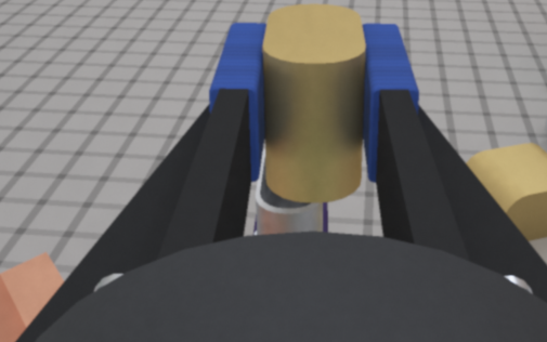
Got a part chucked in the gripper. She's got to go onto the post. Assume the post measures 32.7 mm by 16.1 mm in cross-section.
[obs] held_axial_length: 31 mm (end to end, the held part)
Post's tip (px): (290, 174)
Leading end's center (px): (313, 158)
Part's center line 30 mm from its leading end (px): (314, 34)
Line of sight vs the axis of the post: 57 deg
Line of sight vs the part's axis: 60 deg
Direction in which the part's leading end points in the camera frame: [0.00, 0.93, 0.37]
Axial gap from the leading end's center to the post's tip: 12 mm
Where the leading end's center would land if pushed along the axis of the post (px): (313, 202)
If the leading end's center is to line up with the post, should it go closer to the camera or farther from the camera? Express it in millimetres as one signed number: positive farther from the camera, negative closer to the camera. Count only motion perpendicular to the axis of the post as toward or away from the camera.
12
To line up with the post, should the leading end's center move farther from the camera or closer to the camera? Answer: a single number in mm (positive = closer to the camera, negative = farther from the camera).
-12
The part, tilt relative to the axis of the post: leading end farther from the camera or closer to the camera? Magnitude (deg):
Closer, 2 deg
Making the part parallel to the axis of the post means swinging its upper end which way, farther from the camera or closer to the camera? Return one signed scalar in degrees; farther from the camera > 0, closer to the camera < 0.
-2
